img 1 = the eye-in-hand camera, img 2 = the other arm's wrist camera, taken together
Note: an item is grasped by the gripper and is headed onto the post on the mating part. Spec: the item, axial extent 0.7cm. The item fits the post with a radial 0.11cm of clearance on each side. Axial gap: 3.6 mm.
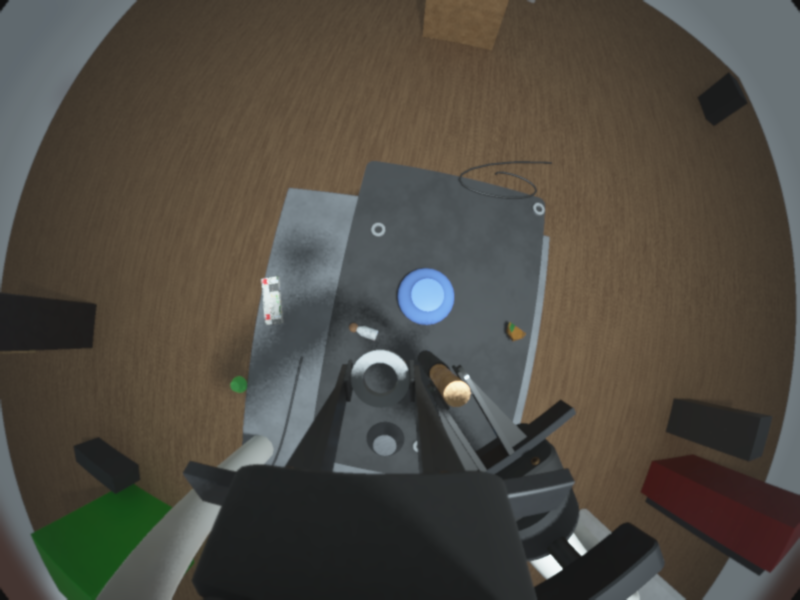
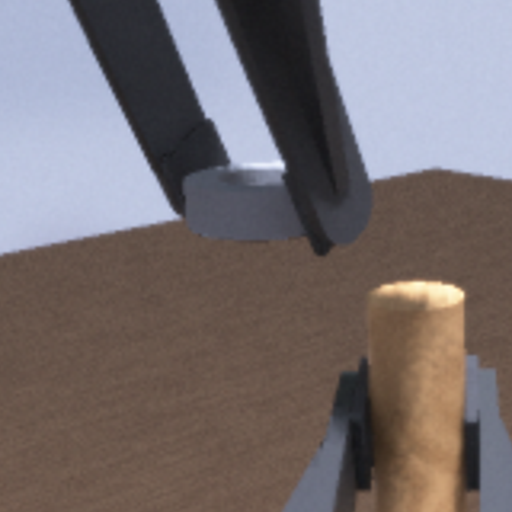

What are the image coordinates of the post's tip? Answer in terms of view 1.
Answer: (457, 394)
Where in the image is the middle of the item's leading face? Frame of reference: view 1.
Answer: (381, 376)
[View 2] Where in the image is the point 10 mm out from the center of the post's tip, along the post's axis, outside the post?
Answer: (412, 215)
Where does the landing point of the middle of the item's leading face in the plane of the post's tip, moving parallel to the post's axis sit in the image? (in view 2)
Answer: (267, 245)
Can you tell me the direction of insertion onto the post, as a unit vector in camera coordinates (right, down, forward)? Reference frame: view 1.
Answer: [-0.01, 0.09, 1.00]
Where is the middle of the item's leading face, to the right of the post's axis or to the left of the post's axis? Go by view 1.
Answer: left
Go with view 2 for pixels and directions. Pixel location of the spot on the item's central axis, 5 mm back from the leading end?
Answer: (264, 188)
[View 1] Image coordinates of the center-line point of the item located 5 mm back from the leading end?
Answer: (380, 378)
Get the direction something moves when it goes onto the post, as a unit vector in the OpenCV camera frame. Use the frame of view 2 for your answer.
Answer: [0.01, 0.99, 0.16]
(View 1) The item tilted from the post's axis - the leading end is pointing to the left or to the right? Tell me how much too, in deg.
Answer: 1 deg left
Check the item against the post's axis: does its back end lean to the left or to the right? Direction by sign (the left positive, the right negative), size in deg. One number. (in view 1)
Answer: -1
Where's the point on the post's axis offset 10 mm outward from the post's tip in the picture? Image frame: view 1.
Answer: (461, 399)
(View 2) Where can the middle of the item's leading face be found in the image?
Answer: (265, 222)
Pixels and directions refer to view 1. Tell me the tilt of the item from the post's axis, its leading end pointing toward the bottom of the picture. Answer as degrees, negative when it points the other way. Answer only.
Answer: 0
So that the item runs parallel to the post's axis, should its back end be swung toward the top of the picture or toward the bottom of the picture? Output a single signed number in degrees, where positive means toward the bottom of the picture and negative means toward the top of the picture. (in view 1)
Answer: 0
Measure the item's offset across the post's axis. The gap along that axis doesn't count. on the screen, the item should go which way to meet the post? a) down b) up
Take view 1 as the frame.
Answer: a
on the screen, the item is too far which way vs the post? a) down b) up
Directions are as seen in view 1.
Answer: b
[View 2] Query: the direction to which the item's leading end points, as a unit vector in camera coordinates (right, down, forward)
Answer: [0.00, 0.99, 0.17]
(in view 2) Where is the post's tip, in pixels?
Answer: (414, 296)
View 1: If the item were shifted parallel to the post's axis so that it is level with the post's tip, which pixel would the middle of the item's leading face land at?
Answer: (381, 375)
